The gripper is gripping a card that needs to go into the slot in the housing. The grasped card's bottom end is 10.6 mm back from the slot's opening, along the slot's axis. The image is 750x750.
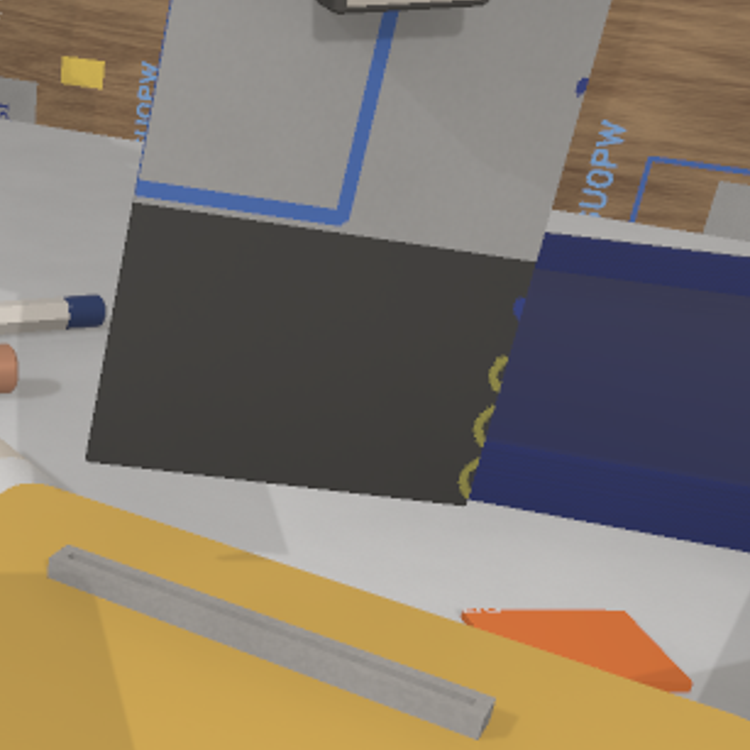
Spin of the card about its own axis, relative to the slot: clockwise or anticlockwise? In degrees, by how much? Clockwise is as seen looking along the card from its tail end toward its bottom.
Anticlockwise, 41.1 degrees
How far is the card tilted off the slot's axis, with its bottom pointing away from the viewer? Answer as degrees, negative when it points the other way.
-11.6
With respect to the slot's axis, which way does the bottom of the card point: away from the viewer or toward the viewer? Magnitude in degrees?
Toward, 11.6 degrees
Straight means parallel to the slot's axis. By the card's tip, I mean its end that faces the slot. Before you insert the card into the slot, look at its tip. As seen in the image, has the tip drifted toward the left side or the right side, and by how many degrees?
The left side, 3.2 degrees
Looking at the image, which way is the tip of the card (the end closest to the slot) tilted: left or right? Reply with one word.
left
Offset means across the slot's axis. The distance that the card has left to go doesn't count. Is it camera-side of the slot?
No.
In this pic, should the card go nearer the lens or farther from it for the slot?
Nearer
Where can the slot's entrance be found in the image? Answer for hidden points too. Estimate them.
[254, 622]
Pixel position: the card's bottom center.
[279, 484]
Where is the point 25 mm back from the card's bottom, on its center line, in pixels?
[322, 299]
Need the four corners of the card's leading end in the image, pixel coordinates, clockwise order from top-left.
[94, 461], [453, 503], [456, 505], [96, 463]
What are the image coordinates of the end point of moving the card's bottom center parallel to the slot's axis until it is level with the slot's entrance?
[266, 552]
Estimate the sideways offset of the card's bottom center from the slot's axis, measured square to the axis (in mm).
19 mm
